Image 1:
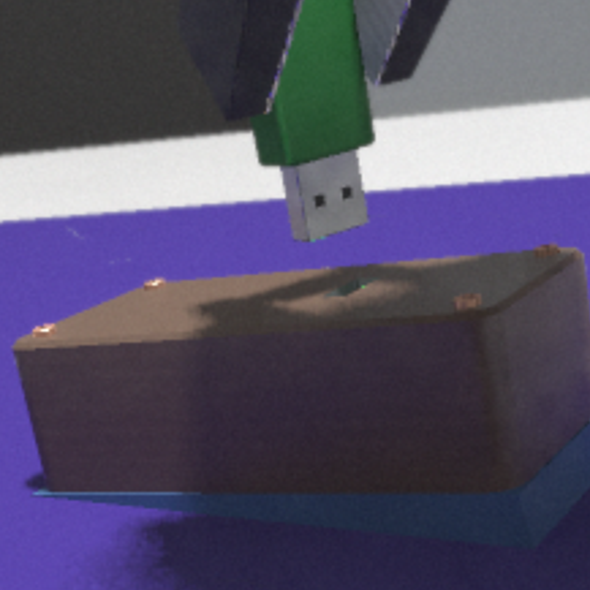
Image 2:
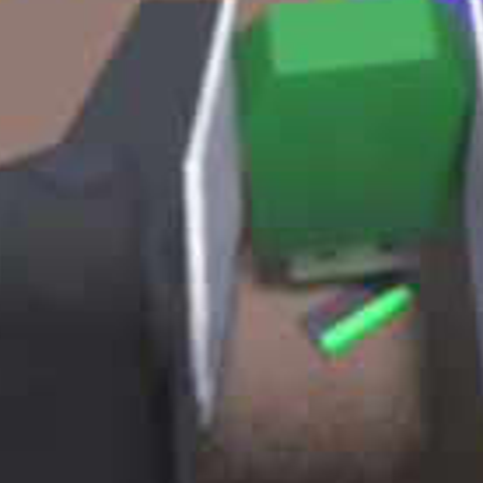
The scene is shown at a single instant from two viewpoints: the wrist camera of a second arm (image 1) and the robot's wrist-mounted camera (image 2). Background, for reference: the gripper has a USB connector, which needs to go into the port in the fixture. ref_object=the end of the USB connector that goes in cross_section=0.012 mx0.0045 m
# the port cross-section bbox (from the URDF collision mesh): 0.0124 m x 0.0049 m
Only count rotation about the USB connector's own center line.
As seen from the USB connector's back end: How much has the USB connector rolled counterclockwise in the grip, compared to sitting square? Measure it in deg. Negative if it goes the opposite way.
+8
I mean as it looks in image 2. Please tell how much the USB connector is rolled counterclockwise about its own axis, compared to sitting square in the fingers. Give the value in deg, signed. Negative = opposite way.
+8
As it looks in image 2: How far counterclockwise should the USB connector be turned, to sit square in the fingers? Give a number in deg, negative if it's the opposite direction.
-8
